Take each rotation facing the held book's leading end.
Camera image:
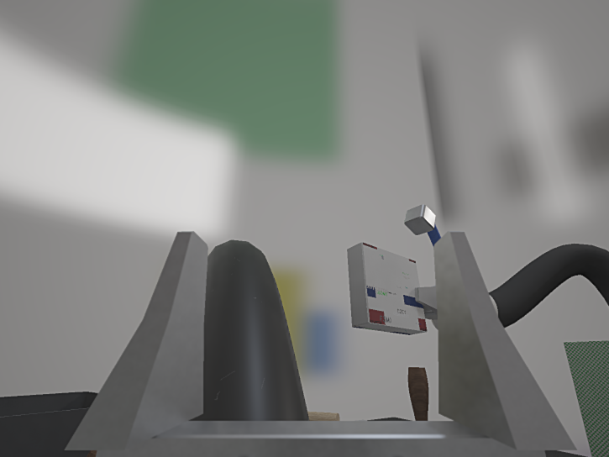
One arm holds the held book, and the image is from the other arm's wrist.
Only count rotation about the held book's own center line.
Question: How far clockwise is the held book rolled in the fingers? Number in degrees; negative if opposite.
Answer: -5
